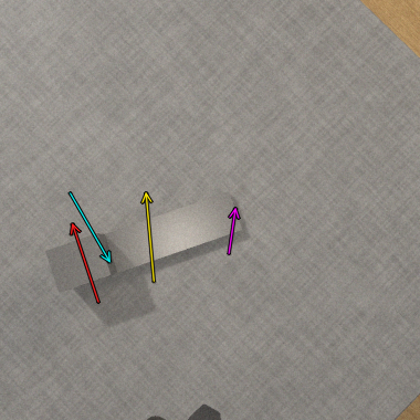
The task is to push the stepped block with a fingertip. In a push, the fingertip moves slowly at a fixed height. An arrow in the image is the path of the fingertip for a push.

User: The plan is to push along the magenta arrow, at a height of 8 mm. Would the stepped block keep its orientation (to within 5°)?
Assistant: No
